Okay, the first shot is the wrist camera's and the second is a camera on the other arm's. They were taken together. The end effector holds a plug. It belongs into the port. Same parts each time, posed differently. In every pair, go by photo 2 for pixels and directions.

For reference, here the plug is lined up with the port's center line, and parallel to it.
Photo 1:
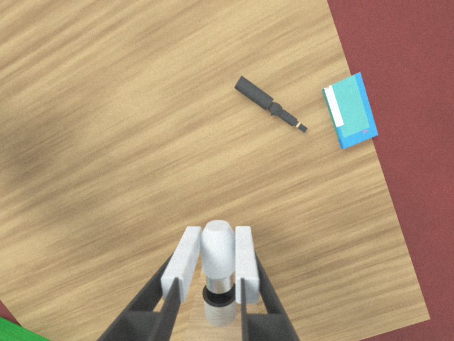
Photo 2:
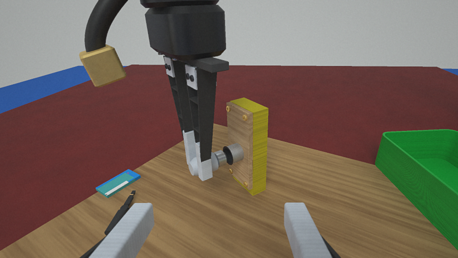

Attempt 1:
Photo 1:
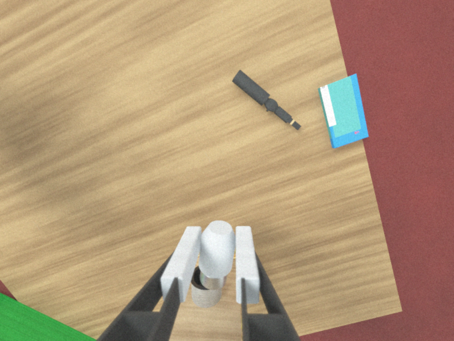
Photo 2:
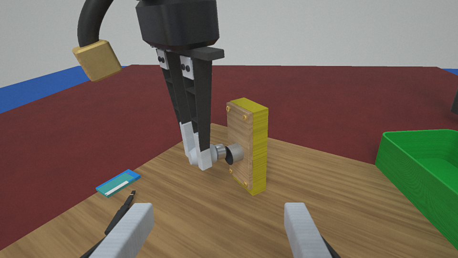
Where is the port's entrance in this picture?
(227, 155)

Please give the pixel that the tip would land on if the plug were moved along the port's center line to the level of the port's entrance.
(225, 150)

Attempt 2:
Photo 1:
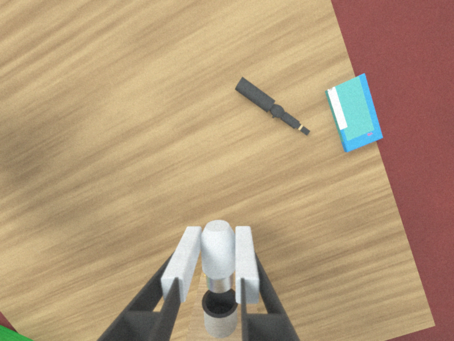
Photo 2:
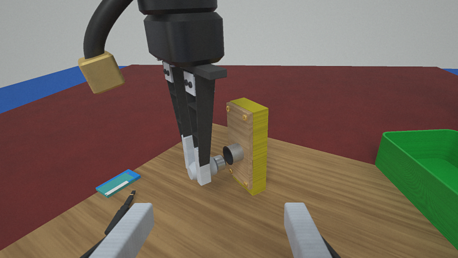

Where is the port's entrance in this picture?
(227, 155)

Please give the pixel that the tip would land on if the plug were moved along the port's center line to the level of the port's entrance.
(228, 159)

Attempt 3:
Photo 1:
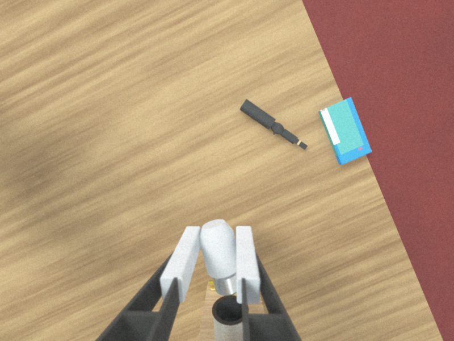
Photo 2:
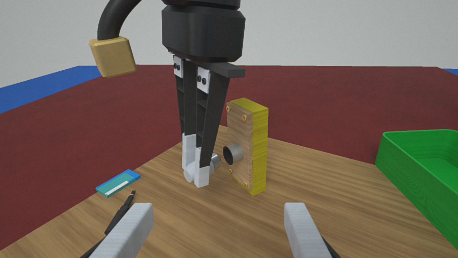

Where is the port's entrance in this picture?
(227, 155)

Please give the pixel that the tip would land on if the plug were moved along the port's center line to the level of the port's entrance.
(227, 155)
